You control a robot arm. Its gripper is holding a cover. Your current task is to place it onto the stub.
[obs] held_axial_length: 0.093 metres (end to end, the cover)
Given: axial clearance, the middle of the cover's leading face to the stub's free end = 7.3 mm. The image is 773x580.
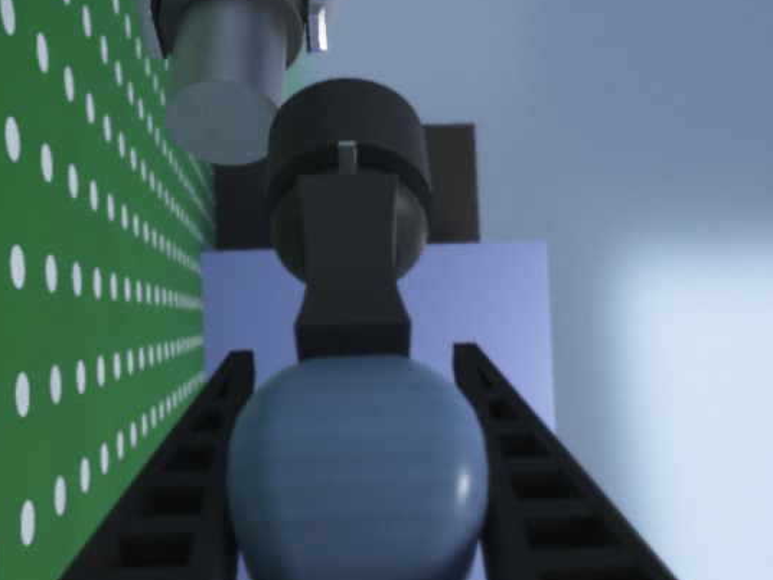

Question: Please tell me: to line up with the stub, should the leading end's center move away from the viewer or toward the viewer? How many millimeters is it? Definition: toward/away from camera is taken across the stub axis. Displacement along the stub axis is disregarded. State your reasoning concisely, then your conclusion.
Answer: Leading end at (346, 143), stub at (225, 125)
Gap along the axis ≈ 7.3 mm
Pushed straight on, it lands at (345, 115)
Its miss has a component of 15.4 px toward the viewer
Scale that way ≈ 3.74 px/mm
Offset = 15.4 / 3.74 = 4.1 mm
Final answer: 4.1 mm away
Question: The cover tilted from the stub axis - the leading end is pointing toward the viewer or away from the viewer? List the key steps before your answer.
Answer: Leading end at (346, 143)
50 mm back along its center line: (353, 354)
If it were straight, that would be at (354, 379)
The difference has a component of 22.3 px toward the viewer
At about 3.15 px/mm, that's 22.3 / 3.15 = 7.1 mm
Its tail end leans asin(7.1 / 50) = 8° that way, so its leading end points away from the viewer
Final answer: away
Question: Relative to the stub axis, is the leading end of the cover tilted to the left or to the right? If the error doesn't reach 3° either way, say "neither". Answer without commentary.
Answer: neither
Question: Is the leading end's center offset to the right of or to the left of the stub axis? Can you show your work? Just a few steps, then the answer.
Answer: Leading end at (346, 143), stub at (225, 125)
Gap along the axis ≈ 7.3 mm
Pushed straight on, it lands at (345, 115)
Its miss has a component of 120.2 px to the right
Scale that way ≈ 5.2 px/mm
Offset = 120.2 / 5.2 = 23.1 mm
Final answer: right
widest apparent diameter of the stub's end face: 120 px
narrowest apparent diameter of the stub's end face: 83 px
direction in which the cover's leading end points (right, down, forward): [-0.05, -0.76, 0.65]
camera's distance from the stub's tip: 16.7 cm
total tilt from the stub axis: 8°
